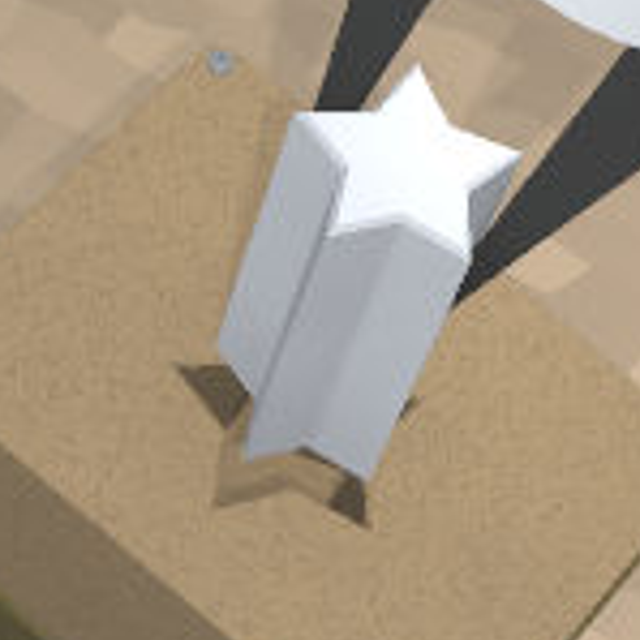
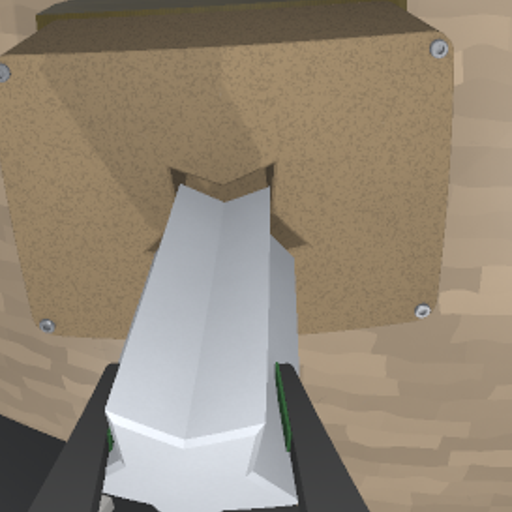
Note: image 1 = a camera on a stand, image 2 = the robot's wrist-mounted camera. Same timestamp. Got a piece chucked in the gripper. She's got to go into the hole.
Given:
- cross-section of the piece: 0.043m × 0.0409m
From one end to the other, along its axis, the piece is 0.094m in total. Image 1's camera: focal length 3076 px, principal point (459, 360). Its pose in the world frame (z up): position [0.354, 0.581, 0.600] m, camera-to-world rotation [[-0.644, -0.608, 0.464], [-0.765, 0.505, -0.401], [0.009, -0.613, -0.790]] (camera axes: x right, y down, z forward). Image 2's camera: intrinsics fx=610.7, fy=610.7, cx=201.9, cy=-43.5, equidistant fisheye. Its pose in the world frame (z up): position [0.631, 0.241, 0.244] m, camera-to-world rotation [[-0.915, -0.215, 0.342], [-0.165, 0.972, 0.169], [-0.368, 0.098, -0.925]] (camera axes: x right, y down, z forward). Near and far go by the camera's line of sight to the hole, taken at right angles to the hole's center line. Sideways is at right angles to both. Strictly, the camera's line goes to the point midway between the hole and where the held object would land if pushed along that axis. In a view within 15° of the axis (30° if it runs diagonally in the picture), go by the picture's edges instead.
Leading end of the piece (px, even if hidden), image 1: (311, 396)
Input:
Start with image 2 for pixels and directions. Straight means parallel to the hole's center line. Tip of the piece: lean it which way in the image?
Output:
Left
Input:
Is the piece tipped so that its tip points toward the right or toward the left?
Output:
Its tip points toward the right.
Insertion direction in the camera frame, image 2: [0.05, -0.08, 1.00]
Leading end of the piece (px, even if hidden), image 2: (224, 235)
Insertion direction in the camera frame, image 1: [-0.27, 0.43, 0.86]
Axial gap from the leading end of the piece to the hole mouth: 7.9 mm
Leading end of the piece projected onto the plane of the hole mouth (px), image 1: (302, 411)
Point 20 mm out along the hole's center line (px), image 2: (225, 262)
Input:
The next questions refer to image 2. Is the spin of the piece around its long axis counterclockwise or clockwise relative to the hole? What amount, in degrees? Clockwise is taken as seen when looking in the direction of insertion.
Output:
Clockwise, 3.4°
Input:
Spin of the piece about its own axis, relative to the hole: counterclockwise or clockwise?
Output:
Clockwise
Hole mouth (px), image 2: (225, 228)
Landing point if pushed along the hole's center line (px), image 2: (225, 223)
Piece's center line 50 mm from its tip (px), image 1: (359, 279)
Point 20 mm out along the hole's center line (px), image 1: (319, 378)
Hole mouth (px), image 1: (296, 419)
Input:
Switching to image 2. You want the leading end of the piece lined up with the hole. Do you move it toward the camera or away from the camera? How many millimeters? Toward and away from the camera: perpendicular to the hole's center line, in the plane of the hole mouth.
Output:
Away, 2.2 mm
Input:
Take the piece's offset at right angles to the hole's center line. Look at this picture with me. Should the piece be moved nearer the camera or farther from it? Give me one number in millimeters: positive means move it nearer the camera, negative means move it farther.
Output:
-2.2 mm
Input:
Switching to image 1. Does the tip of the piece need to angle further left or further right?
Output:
Further left
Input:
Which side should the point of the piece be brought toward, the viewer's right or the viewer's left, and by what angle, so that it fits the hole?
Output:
The viewer's left, 3.4°
